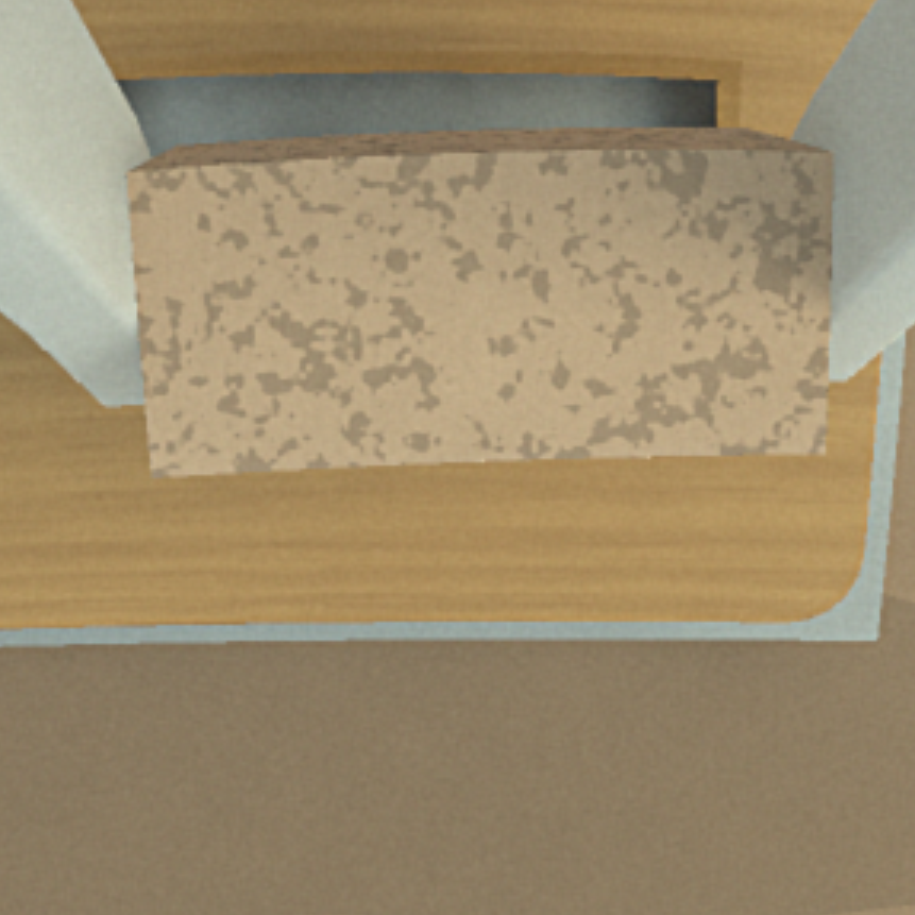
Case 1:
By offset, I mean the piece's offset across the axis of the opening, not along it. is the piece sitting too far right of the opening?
yes

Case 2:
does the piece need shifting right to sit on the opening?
no

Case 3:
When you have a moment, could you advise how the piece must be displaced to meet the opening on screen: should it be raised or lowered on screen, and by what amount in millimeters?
Raised, 1 mm

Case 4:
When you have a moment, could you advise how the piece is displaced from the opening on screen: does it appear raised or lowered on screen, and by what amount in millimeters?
Lowered, 1 mm

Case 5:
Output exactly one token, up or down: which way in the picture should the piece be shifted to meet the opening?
up

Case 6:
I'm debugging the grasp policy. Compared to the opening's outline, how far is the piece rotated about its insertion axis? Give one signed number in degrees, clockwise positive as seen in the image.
-2.2°

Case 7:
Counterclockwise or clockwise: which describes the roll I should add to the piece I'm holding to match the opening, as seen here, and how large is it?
Clockwise, 2.2°.

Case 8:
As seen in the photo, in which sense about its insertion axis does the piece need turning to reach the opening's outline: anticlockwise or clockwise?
clockwise
